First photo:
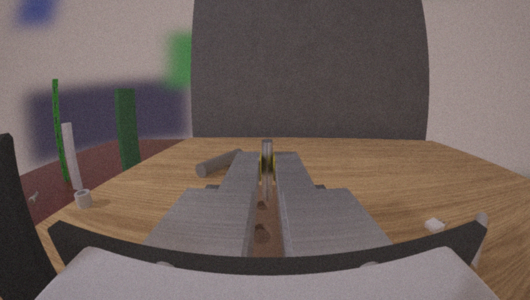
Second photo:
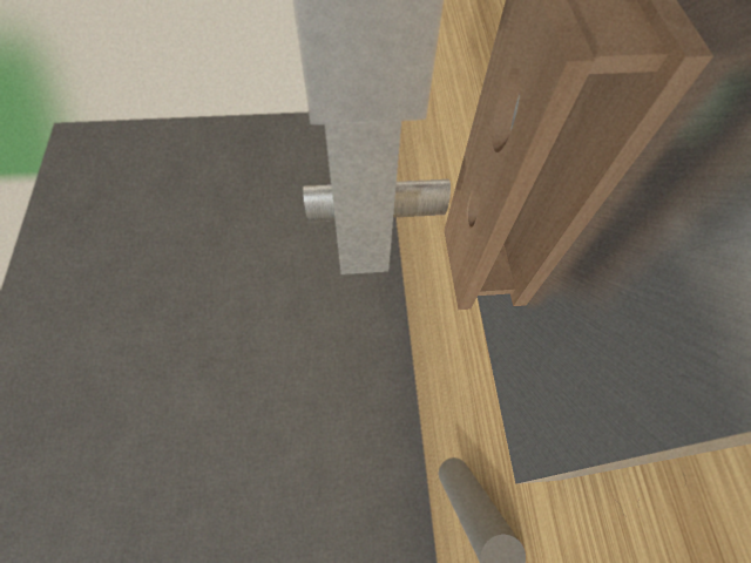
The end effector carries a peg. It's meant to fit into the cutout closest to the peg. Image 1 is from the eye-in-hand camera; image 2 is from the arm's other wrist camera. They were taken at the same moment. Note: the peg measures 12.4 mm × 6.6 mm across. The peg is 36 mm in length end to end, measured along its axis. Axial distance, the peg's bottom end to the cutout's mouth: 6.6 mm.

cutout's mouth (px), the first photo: [262, 205]
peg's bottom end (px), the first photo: [267, 196]
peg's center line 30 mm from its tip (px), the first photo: [267, 151]
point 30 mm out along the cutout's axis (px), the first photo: [262, 161]
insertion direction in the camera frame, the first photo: [0.00, 0.97, 0.23]
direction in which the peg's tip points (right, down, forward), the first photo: [0.00, 0.97, 0.23]
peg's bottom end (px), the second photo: [446, 197]
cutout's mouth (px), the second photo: [472, 208]
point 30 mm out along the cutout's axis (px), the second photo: [357, 214]
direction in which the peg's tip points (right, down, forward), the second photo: [1.00, -0.06, 0.05]
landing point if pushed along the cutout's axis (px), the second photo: [471, 196]
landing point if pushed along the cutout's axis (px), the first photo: [267, 205]
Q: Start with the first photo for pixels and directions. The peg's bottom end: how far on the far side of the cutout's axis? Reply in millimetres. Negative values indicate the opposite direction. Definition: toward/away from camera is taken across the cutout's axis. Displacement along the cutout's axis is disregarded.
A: -1.2
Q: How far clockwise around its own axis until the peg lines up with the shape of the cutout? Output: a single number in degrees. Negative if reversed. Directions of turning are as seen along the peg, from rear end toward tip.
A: 0
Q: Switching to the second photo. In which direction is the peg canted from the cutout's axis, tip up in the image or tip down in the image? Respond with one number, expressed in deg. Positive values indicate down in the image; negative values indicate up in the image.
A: 0
